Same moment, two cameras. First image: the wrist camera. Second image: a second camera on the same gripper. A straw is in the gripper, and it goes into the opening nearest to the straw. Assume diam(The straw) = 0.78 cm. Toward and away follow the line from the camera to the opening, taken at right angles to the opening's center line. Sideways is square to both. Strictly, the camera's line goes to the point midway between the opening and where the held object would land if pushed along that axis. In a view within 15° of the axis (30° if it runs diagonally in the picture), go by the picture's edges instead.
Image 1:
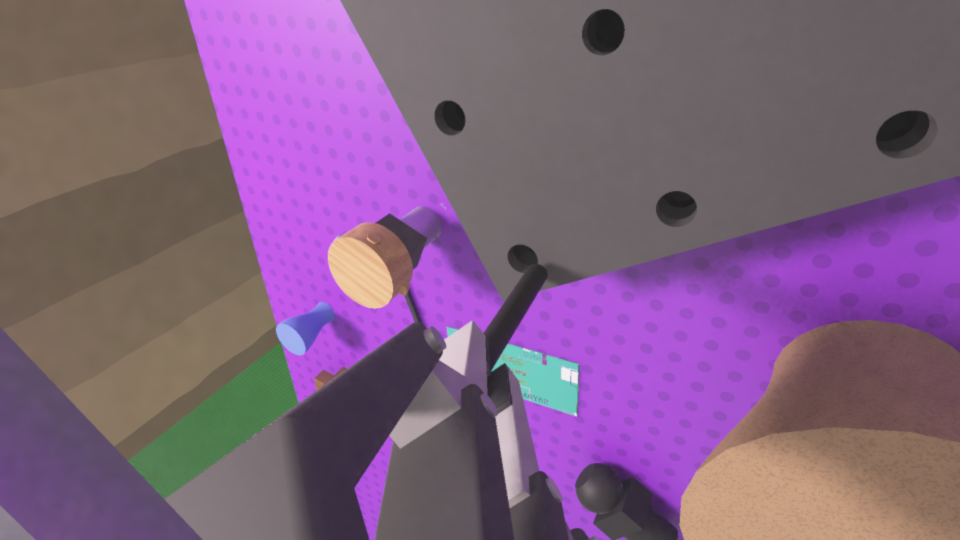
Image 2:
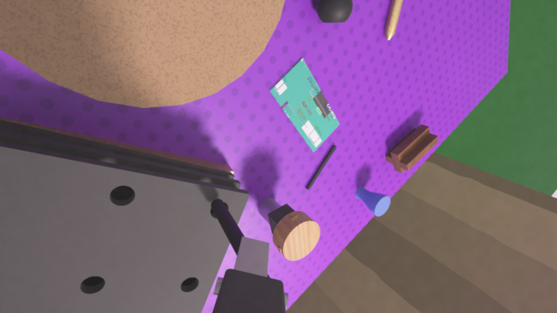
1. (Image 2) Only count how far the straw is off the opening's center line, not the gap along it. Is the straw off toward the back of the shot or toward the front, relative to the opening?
Toward the front
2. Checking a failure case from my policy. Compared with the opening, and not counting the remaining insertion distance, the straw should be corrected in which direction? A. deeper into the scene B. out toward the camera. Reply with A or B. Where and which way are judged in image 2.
A
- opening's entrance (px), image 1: (522, 259)
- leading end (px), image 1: (537, 273)
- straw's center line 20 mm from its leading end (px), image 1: (519, 301)
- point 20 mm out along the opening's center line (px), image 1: (503, 285)
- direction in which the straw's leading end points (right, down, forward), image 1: [0.39, -0.45, 0.80]
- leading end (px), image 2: (217, 204)
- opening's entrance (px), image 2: (219, 210)
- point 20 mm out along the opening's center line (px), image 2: (229, 227)
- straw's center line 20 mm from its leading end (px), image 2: (227, 221)
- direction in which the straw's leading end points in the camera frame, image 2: [-0.45, -0.34, 0.83]
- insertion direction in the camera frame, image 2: [-0.46, -0.34, 0.82]
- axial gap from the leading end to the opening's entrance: 4.2 mm
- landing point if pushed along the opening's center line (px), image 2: (215, 201)
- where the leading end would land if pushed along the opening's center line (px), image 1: (540, 268)
